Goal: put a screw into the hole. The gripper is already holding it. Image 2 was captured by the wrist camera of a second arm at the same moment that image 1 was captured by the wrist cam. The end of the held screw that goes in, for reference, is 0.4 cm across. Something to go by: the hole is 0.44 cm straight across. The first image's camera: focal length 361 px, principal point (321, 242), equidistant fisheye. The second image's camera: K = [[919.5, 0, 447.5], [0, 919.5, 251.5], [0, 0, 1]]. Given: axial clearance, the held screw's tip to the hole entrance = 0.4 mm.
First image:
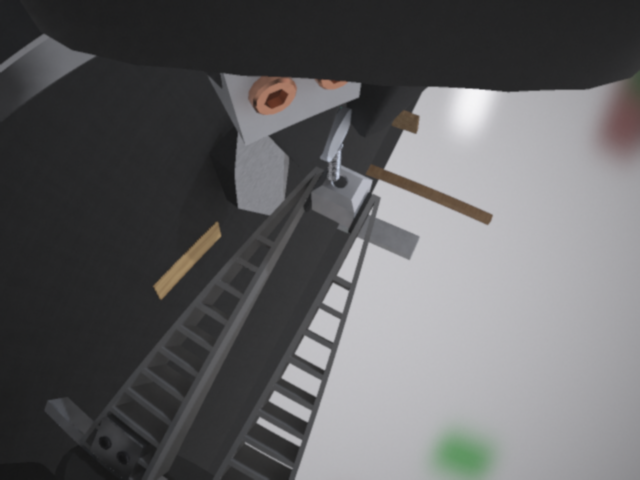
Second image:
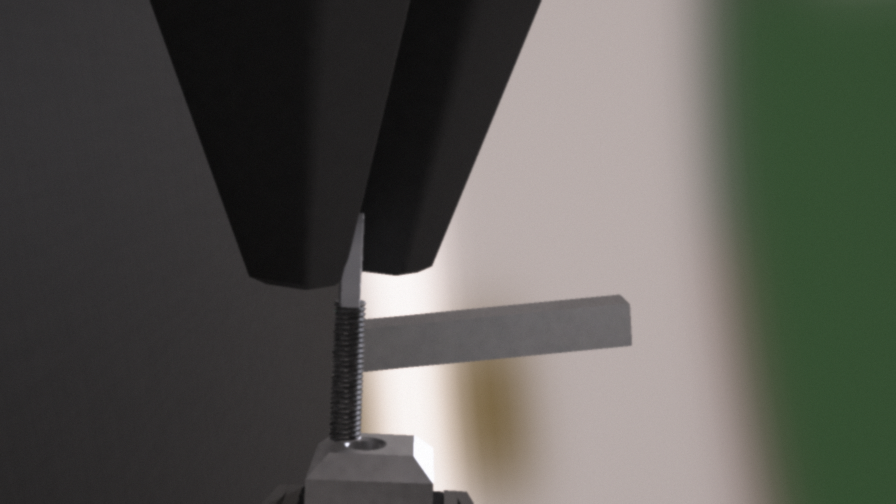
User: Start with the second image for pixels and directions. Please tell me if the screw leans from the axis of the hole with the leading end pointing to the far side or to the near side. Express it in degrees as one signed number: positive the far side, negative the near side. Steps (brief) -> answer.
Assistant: Leading end at (345, 438)
20 mm back along its center line: (351, 276)
If it were straight, that would be at (351, 276)
The difference has a component of 0.0 px to the far side
At about 1.14 px/mm, that's 0.0 / 1.14 = 0.0 mm
Its rear end leans asin(0.0 / 20) = 0° that way
Final answer: 0

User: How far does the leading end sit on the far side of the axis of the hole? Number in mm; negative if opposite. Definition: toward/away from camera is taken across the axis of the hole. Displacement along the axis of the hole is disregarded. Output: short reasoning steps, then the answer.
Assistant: The second image: leading end at (345, 438), hole at (365, 443)
The first image: leading end at (333, 176), hole at (339, 181)
Let g be the gap along the axis, d the offset away from the second image's camera, and s the offset to the right in the second image
s ≈ -2.5 mm
In the second image it looks 0.5 mm out along the axis: 0.95 g + 0.31 d = 0.5
In the first image it looks 1.3 mm out along the axis: 0.48 g + 0.83 d - 0.27 s = 1.3
Solving: g = 0.3 mm, d = 0.6 mm
Final answer: +0.6

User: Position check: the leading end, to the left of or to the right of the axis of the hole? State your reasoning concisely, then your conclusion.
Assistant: Leading end at (345, 438), hole at (365, 443)
Gap along the axis ≈ 0.4 mm
Pushed straight in, it lands at (344, 441)
Its miss has a component of 20.5 px left
Scale that way ≈ 8.21 px/mm
Offset = 20.5 / 8.21 = 2.5 mm
Final answer: left
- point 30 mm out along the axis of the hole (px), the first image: (346, 120)
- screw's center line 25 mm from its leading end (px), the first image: (336, 126)
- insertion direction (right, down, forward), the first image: [-0.01, 0.32, 0.95]
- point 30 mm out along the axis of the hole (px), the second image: (375, 198)
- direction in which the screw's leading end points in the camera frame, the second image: [-0.05, 0.99, 0.10]
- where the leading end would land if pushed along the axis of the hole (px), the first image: (333, 176)
